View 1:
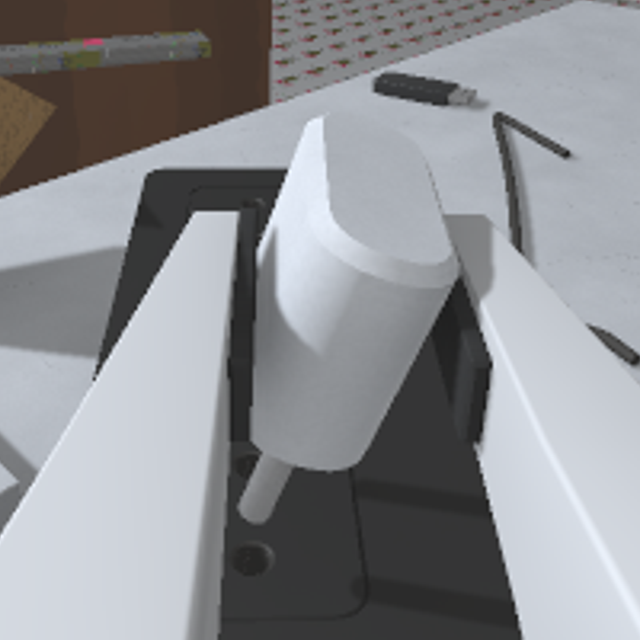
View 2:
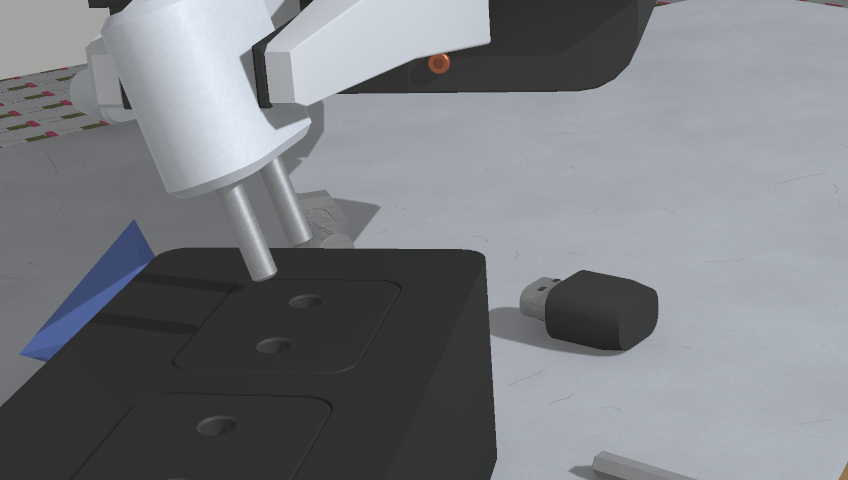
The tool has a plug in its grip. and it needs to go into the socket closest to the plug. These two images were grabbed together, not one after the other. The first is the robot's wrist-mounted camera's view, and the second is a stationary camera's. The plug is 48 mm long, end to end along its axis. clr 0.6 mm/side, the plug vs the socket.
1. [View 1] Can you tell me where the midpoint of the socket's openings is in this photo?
[251, 508]

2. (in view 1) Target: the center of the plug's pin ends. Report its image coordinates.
[255, 460]

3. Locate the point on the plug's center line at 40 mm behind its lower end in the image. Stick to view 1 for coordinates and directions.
[356, 234]

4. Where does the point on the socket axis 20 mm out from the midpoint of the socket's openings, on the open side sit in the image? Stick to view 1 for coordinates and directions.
[251, 402]

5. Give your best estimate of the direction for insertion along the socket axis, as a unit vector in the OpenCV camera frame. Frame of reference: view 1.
[-0.02, 0.89, 0.46]

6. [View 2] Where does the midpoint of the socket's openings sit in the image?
[291, 322]

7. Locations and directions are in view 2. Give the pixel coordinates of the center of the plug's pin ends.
[284, 260]

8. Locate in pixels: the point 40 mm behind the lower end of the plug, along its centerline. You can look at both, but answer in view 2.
[194, 38]

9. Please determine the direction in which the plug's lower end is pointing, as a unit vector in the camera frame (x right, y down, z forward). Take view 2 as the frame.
[0.35, 0.91, 0.20]

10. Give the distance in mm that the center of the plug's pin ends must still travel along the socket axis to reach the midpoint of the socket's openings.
11 mm

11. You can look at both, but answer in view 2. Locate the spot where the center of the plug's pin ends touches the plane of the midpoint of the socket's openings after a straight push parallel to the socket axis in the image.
[291, 318]

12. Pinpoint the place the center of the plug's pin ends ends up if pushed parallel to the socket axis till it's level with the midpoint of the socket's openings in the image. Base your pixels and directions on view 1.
[255, 516]

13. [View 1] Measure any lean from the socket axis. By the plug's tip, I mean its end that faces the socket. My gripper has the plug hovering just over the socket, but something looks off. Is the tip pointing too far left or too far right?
Too far left.

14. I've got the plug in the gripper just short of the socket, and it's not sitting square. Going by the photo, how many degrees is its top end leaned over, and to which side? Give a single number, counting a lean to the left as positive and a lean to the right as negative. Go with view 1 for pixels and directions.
-18°

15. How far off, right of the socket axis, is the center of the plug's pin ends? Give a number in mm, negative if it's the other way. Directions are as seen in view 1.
+1

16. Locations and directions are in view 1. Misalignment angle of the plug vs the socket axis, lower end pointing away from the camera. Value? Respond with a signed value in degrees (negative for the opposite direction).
+4

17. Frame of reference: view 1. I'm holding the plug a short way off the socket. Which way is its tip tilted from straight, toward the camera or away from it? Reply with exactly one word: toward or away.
away

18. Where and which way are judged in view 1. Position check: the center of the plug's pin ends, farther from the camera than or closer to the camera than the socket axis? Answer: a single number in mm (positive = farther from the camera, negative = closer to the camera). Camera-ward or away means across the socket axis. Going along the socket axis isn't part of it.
-2

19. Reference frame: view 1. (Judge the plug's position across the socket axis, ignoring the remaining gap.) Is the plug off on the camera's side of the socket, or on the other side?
the camera's side

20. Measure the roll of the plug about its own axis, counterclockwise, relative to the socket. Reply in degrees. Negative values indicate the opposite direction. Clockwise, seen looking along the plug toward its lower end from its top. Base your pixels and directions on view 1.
-1

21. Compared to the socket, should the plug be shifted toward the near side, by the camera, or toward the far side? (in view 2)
Toward the near side, 2 mm.

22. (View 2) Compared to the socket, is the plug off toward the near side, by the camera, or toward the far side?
Toward the far side, 2 mm.
